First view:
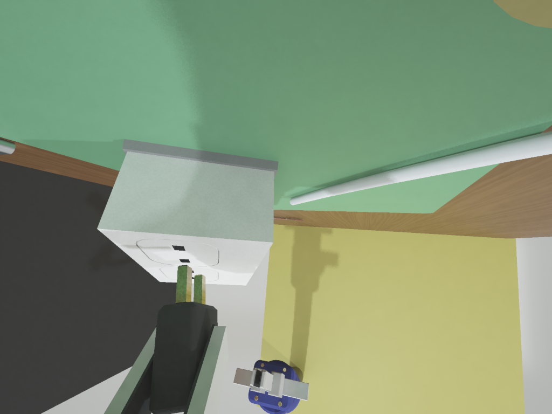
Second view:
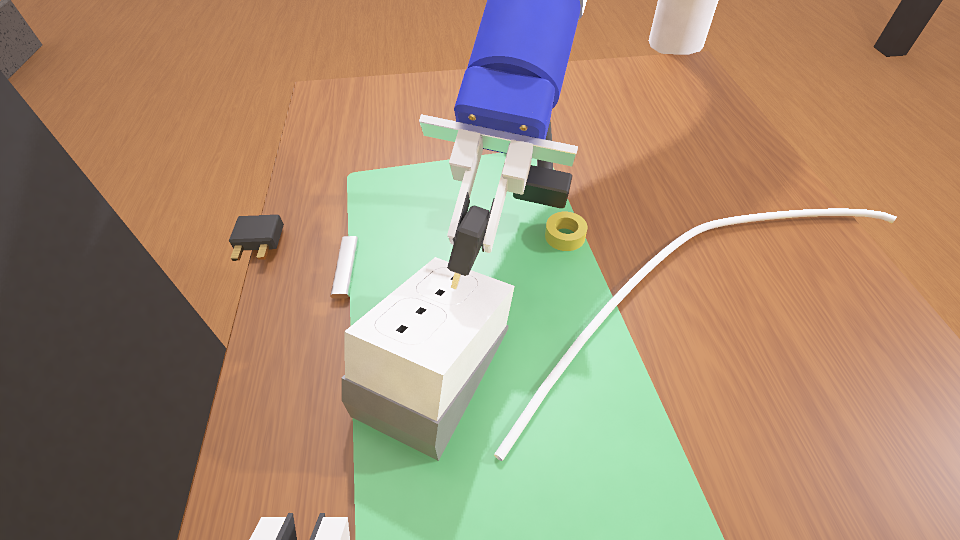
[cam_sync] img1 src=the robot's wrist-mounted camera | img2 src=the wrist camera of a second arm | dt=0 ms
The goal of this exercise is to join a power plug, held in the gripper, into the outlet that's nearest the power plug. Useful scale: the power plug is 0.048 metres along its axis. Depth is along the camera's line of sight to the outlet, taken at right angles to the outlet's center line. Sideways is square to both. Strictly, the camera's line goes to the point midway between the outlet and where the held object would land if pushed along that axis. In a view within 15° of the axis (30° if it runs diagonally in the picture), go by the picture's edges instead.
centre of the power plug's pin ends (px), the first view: (193, 271)
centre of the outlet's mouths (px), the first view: (182, 255)
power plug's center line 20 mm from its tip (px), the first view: (191, 317)
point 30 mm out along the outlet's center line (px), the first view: (168, 323)
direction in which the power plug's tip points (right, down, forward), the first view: [-0.12, -0.89, 0.43]
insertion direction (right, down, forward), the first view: [0.00, -0.88, 0.47]
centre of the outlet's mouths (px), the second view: (447, 285)
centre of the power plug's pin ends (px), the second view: (458, 278)
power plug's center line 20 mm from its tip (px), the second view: (465, 254)
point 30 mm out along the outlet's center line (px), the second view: (452, 247)
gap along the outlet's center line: 0.008 m
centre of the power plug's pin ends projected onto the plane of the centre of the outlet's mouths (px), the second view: (457, 287)
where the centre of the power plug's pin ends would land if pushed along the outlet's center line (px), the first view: (196, 255)
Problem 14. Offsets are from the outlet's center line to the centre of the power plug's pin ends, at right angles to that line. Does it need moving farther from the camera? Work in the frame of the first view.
Yes.
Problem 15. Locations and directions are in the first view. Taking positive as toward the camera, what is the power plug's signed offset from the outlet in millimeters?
+2 mm
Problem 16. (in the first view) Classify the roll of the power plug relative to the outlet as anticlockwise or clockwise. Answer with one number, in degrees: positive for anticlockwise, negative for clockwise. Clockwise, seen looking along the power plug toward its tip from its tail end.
13
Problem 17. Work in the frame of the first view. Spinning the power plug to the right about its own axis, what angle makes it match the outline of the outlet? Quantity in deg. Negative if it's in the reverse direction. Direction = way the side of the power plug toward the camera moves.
13
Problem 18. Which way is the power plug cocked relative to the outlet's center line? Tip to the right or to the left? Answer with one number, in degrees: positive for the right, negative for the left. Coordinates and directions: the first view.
-8
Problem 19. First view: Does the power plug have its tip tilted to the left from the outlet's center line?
yes
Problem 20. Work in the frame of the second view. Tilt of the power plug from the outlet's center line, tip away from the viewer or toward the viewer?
away
